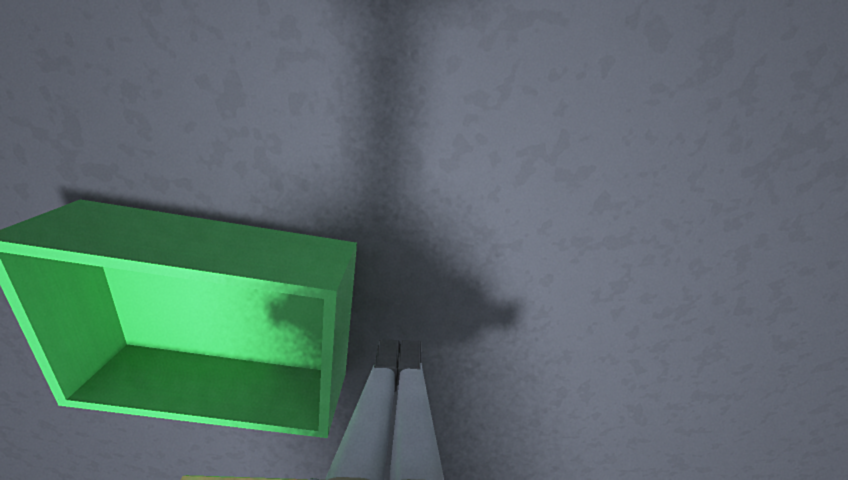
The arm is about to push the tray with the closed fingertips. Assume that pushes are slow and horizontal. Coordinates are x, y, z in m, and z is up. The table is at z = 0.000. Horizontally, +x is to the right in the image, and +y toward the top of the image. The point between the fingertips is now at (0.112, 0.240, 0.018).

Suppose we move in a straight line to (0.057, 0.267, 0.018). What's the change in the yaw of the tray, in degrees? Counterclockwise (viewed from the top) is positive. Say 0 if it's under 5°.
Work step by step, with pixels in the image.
The push goes from (400, 351) to (259, 298).
In the image, it goes mostly left.
The center of mass is at (215, 316). Projected to the push's height, it's at (207, 324).
The push's line passes above the center of mass.
Pushing left, above the center of mass, turns it counterclockwise.
Answer: 17

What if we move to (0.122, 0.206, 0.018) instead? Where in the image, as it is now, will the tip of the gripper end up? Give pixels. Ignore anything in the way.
(422, 405)

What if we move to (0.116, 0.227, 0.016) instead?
(411, 370)

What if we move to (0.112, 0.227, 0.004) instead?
(403, 350)

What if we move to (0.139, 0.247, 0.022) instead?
(465, 347)

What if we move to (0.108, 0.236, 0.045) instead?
(383, 415)
